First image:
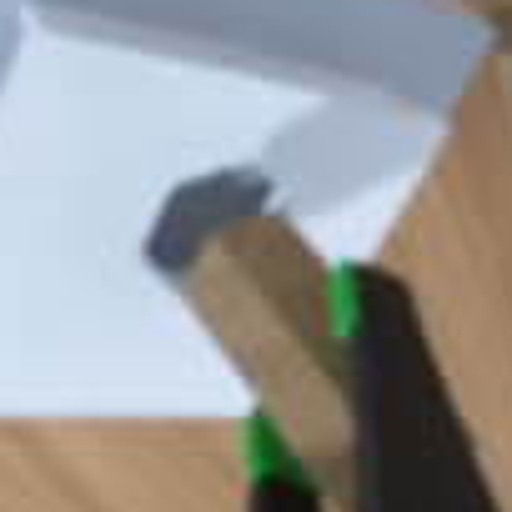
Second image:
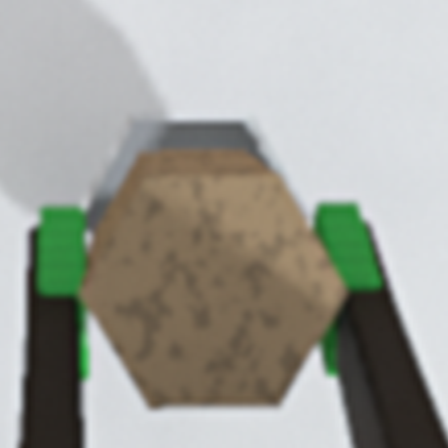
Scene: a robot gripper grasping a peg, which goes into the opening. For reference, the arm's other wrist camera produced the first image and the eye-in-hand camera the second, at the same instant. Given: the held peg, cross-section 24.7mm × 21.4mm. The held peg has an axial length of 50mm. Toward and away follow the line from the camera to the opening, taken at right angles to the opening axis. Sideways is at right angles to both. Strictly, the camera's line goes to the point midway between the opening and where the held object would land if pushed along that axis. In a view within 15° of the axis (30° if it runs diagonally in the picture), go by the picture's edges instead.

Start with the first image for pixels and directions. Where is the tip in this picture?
x=247, y=270

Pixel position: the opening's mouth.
x=217, y=230

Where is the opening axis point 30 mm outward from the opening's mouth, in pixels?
x=299, y=342

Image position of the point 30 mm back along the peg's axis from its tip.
x=340, y=386

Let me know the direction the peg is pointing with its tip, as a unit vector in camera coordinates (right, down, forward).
[-0.49, -0.67, 0.55]

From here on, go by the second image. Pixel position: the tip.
x=191, y=239

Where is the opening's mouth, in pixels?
x=191, y=218

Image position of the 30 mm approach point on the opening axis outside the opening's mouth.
x=214, y=241

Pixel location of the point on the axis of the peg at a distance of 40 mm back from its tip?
x=208, y=280

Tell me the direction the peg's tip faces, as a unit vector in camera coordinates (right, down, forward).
[-0.03, -0.19, 0.98]

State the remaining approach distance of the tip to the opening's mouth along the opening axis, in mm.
13 mm

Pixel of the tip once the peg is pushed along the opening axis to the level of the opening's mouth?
x=182, y=230

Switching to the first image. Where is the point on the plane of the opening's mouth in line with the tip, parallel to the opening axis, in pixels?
x=213, y=224

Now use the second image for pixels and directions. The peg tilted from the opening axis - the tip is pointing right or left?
right

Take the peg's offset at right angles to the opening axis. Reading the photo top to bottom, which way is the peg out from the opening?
Toward the bottom

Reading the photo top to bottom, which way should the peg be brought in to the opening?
Toward the top

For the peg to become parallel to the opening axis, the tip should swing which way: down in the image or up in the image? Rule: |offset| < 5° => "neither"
neither

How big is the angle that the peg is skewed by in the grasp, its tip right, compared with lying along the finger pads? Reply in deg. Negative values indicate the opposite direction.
2.4

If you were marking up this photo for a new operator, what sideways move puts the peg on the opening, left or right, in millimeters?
Right, 1 mm
